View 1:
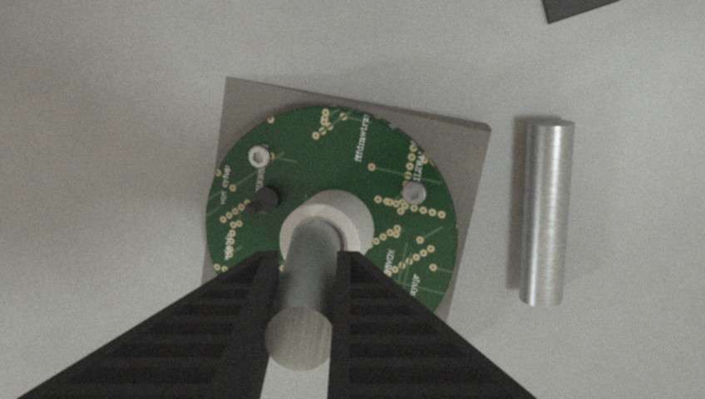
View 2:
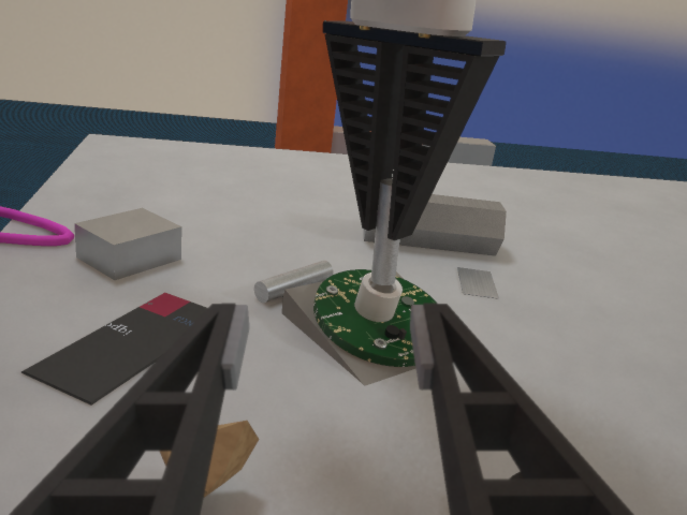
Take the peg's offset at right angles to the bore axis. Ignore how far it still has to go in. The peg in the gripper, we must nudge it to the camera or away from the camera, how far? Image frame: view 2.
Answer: Away from the camera, 0.8 mm.
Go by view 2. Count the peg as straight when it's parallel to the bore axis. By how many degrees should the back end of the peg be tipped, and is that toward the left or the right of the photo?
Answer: 11.5°, toward the right.
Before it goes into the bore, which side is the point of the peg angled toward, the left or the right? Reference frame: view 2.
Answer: It's angled toward the right.
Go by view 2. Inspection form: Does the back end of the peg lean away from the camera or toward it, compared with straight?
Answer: The back end leans 8.5° away from the camera.
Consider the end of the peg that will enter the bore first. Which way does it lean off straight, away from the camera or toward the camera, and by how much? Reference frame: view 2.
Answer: Toward the camera, 8.5°
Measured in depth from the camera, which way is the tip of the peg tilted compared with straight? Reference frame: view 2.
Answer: Toward the camera
